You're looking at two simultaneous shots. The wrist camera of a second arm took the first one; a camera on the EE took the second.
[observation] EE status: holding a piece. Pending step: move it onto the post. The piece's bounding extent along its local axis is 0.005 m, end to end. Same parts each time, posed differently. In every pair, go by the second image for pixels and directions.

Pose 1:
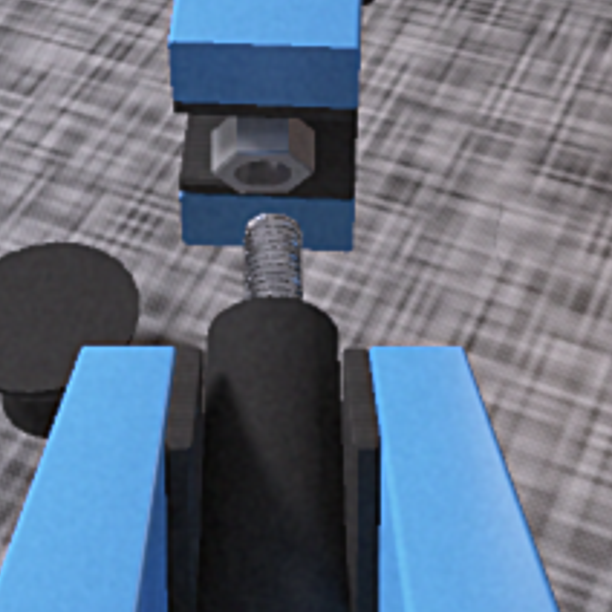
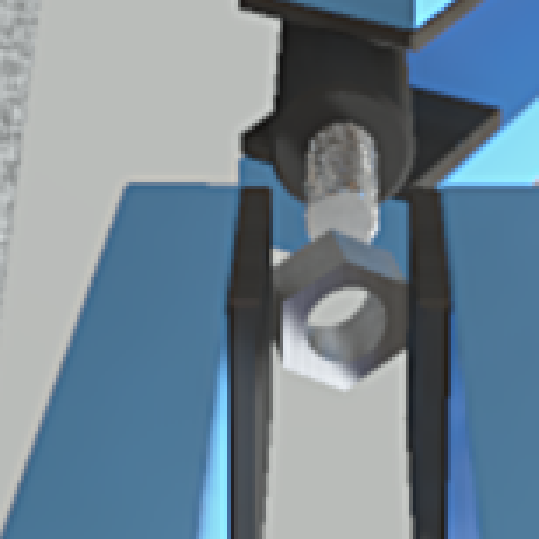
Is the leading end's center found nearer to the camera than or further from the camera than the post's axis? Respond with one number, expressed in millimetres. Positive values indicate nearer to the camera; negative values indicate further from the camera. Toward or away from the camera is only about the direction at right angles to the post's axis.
-1

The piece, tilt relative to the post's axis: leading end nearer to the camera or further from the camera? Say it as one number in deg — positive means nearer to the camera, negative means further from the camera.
0

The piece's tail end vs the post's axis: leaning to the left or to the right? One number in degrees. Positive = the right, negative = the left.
+15
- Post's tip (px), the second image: [341, 223]

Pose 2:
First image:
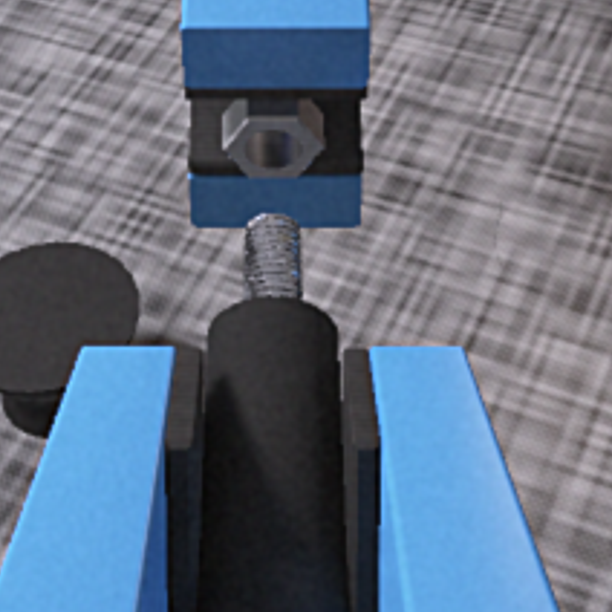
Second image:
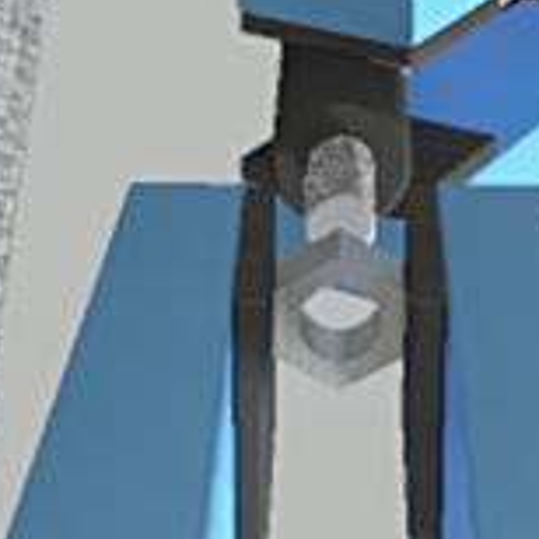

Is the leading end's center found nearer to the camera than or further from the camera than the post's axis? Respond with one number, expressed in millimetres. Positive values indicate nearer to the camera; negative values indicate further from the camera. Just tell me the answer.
0

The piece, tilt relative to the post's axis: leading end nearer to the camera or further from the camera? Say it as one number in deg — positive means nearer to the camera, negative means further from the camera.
0

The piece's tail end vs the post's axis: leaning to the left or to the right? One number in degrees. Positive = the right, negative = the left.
0
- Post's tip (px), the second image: [340, 227]

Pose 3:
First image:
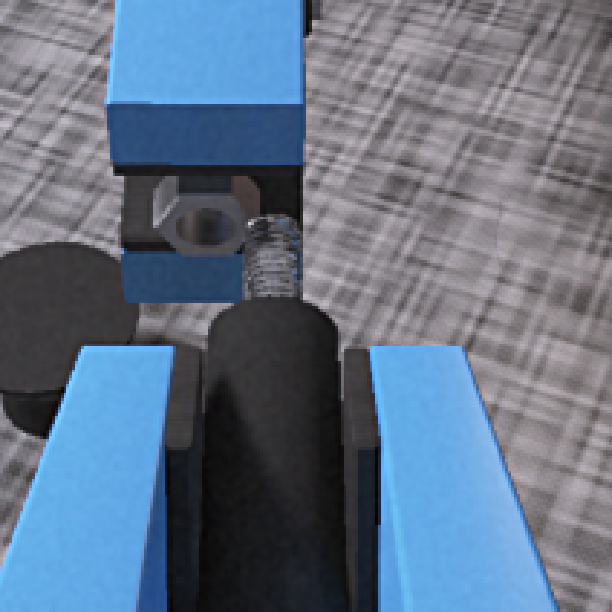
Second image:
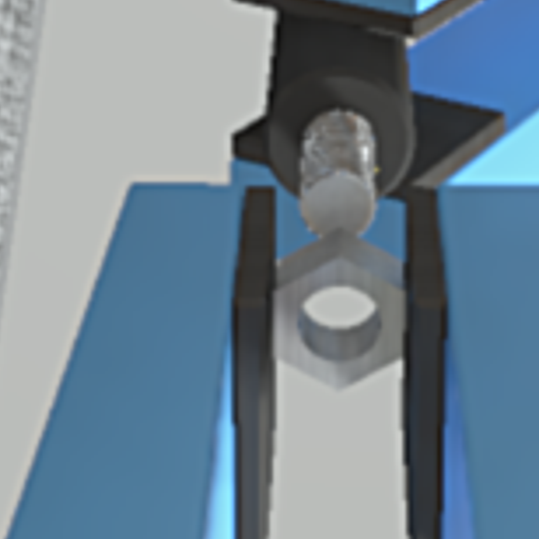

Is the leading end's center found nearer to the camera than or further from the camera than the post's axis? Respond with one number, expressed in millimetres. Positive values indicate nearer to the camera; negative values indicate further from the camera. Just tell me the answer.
-7

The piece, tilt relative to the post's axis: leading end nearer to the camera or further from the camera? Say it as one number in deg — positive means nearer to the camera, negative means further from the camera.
+1

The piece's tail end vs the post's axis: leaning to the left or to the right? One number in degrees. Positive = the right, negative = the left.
0
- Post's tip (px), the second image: [337, 207]

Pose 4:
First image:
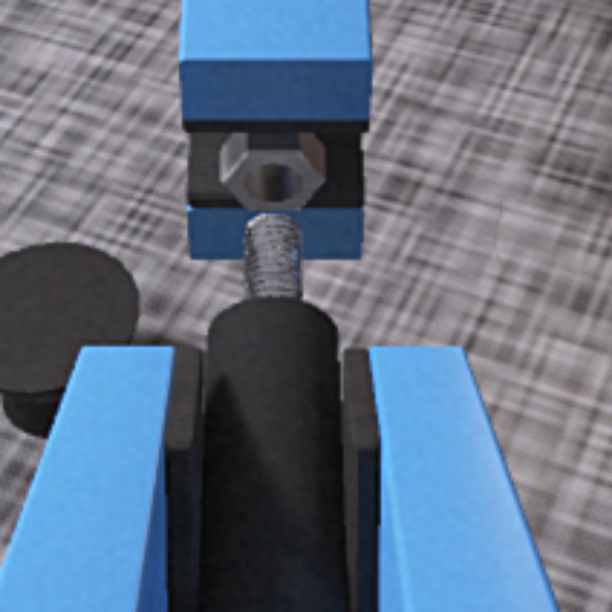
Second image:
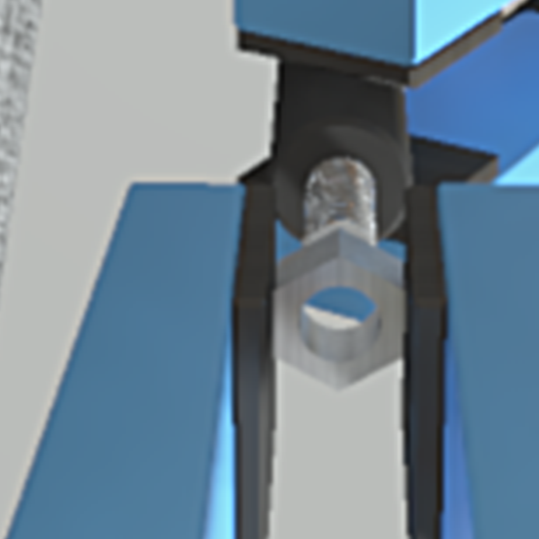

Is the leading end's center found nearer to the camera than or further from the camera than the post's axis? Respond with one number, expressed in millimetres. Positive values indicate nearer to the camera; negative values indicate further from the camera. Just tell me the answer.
0

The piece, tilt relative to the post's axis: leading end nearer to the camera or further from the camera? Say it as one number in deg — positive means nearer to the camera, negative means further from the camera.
0

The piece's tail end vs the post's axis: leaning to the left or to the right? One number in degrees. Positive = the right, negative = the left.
0
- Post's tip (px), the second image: [339, 253]

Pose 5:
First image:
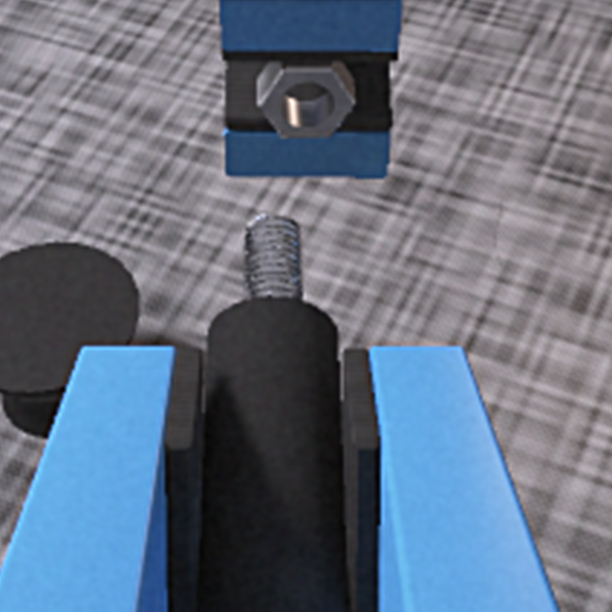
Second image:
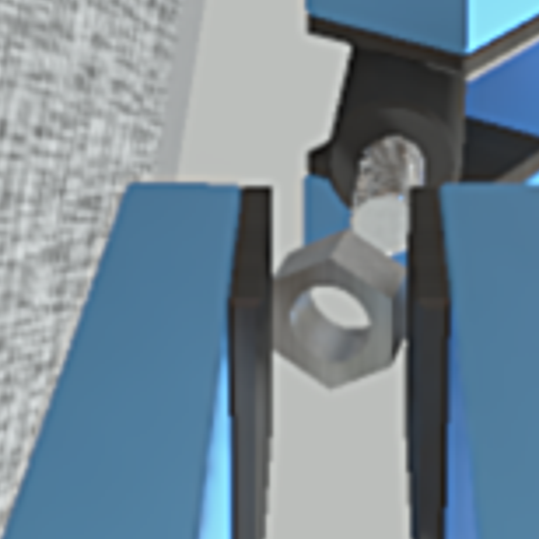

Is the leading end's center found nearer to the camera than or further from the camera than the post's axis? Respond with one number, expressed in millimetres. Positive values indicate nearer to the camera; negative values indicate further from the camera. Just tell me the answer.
+4

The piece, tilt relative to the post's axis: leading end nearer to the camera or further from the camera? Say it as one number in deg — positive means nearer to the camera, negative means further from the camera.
+3

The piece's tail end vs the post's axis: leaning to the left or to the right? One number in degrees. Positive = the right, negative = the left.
-11
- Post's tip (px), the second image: [383, 225]

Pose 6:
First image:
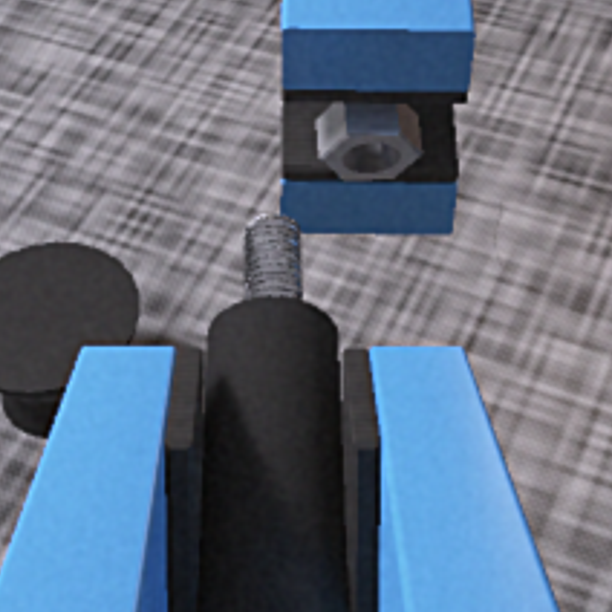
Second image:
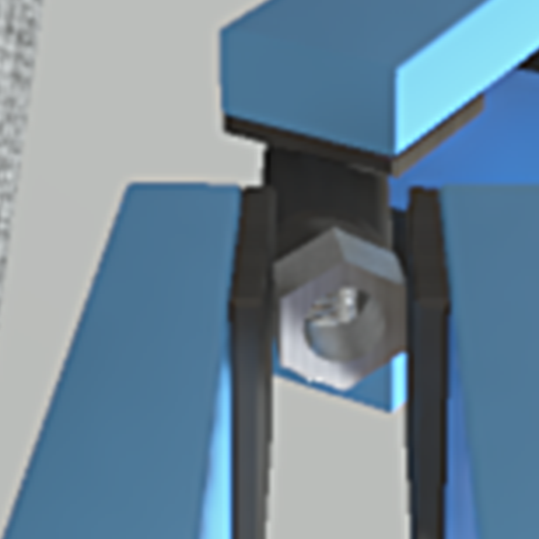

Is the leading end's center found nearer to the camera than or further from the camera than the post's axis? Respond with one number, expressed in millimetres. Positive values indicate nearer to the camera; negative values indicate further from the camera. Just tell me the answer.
+10

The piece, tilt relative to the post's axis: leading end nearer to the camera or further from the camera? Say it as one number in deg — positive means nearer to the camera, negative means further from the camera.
+3

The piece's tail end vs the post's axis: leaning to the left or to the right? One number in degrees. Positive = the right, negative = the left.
+11
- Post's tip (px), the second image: [320, 350]
